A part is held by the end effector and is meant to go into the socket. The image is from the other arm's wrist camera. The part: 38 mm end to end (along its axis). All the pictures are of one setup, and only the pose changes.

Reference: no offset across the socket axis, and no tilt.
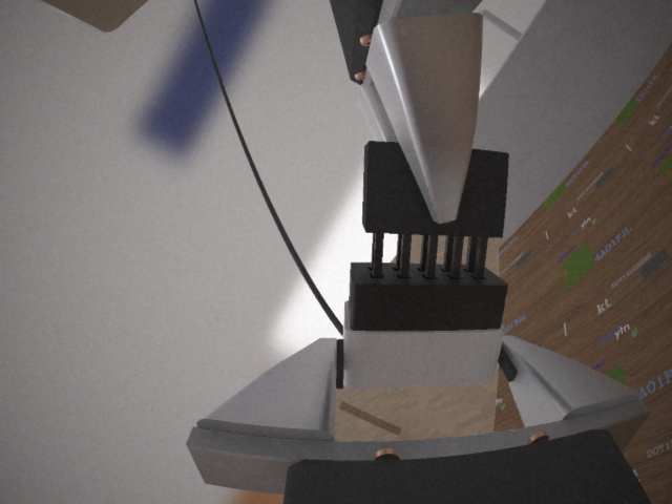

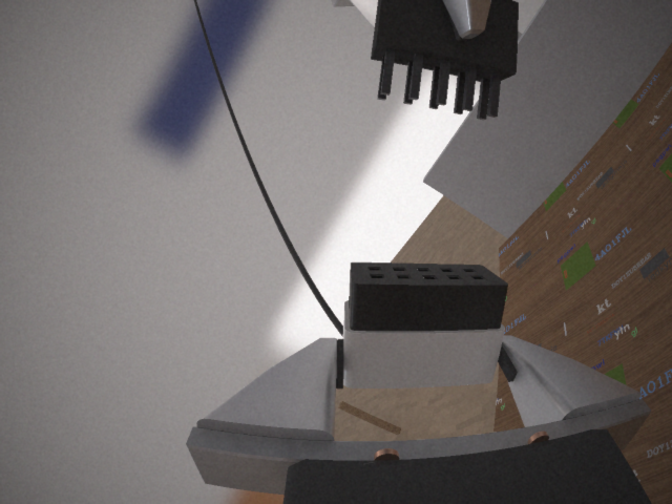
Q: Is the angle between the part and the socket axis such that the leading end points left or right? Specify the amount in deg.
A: 6° left

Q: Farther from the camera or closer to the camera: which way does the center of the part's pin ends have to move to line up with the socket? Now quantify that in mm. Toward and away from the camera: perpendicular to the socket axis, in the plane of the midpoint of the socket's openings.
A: 2.4 mm farther

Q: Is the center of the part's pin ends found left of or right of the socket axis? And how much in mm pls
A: 0.4 mm right
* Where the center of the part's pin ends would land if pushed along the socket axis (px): (427, 275)

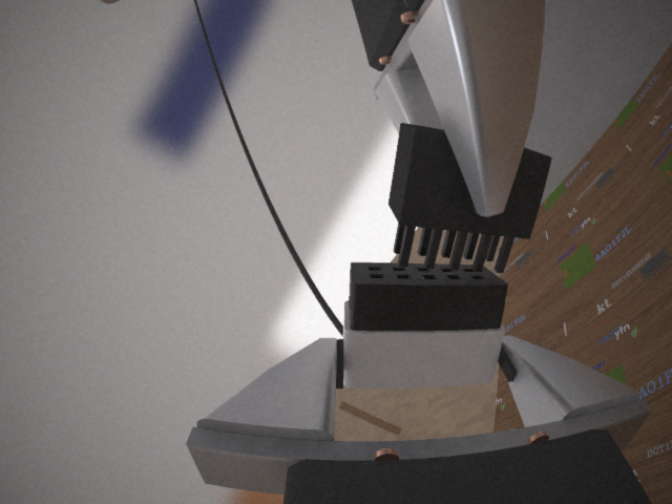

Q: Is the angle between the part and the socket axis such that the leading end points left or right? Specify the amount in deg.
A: 8° left

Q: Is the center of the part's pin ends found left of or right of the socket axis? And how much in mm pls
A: 6.7 mm right
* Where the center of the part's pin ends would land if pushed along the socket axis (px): (447, 274)
